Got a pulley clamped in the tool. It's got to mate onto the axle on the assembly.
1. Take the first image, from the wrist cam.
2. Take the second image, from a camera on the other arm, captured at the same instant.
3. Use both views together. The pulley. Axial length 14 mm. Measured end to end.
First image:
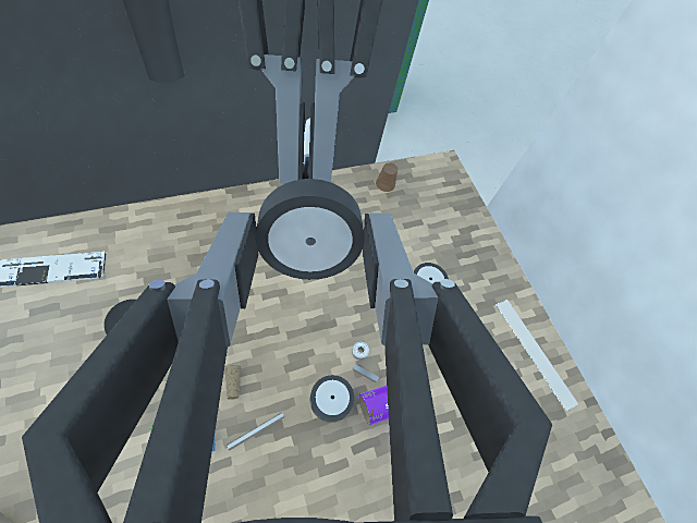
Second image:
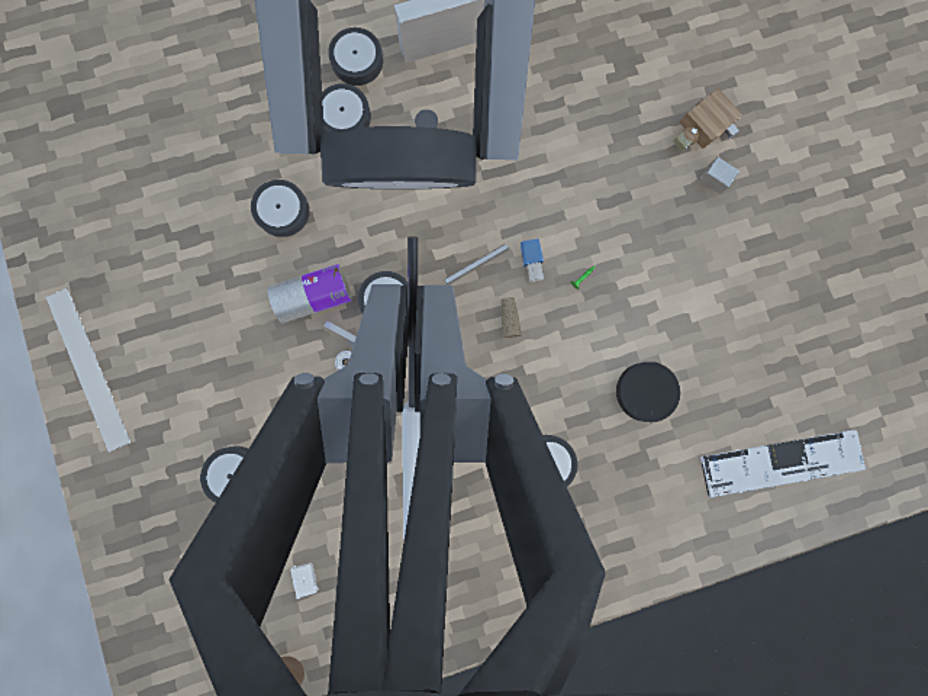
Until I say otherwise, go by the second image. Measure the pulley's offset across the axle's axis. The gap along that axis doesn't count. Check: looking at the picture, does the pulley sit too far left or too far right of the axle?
Too far left
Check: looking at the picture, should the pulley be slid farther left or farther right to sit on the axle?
Farther right
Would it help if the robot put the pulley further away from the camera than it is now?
No
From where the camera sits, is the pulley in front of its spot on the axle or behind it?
behind
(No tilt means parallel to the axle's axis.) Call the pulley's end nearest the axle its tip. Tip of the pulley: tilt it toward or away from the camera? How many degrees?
Away, 9°
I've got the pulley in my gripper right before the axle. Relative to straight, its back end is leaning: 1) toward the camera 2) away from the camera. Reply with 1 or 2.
2
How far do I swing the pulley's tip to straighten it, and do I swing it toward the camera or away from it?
9°, away from the camera
